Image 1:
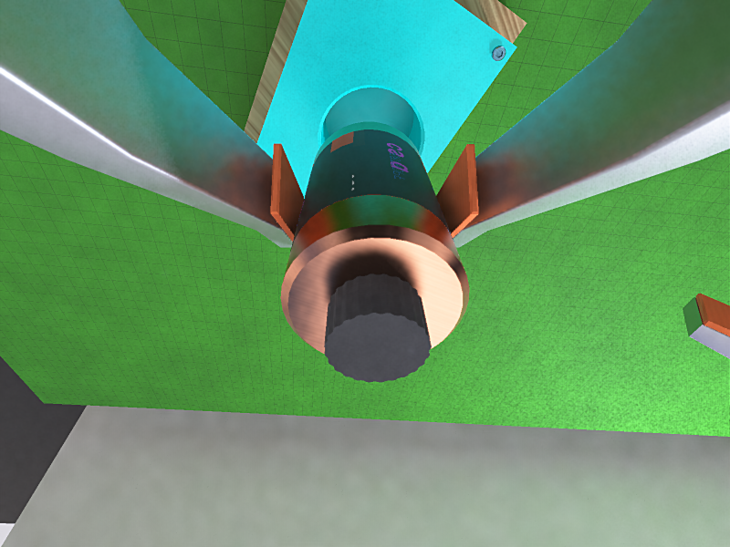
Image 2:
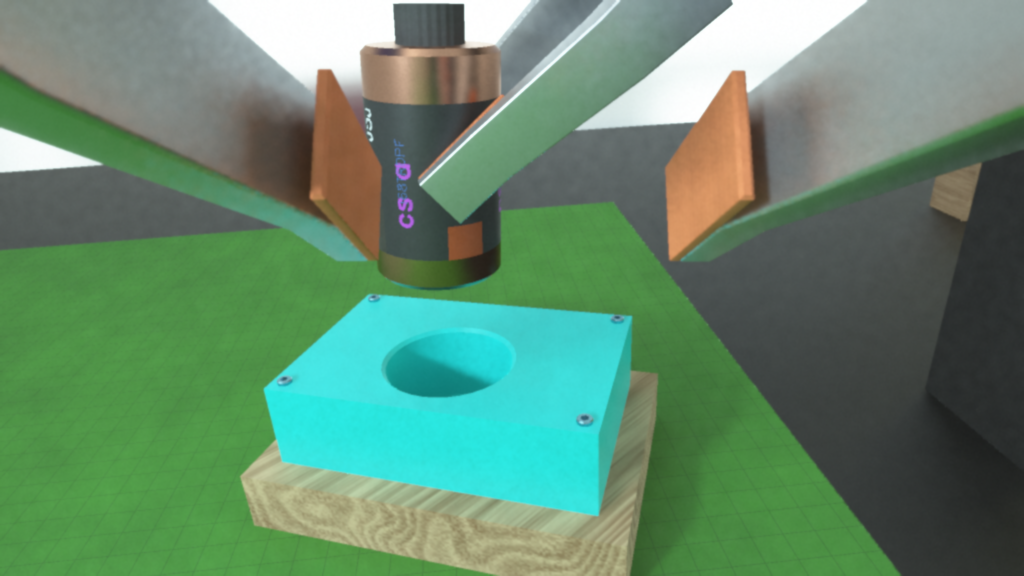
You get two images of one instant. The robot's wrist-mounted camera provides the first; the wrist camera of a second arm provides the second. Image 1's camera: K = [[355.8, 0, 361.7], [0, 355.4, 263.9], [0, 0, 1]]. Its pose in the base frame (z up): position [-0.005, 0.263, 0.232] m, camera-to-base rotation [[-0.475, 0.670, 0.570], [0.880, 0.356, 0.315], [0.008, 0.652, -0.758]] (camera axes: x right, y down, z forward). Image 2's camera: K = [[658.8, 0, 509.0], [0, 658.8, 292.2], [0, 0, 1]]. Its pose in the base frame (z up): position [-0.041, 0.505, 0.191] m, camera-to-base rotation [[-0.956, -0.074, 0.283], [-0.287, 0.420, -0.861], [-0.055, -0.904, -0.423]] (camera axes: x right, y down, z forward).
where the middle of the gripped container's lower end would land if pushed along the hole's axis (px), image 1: [366, 141]
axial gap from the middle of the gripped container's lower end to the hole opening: 38.0 mm
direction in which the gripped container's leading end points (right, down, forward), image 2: [0.00, 0.91, 0.42]
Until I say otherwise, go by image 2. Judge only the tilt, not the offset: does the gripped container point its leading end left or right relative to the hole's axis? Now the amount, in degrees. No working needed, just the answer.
left, 3°
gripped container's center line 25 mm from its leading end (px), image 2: [437, 202]
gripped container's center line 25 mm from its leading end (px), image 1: [369, 206]
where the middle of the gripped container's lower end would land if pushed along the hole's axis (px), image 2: [449, 355]
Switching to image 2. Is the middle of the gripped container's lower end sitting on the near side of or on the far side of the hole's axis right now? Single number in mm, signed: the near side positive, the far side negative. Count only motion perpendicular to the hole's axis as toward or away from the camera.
-2.6
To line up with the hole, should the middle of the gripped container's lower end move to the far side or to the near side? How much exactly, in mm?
near side, 2.6 mm
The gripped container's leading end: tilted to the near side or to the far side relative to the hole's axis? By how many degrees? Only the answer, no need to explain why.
0°
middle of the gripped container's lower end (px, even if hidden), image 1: [367, 177]
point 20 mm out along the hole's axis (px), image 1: [372, 159]
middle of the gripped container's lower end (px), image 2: [439, 267]
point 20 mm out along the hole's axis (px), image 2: [444, 313]
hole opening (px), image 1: [371, 142]
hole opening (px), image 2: [449, 359]
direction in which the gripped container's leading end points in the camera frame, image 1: [-0.01, -0.61, 0.80]
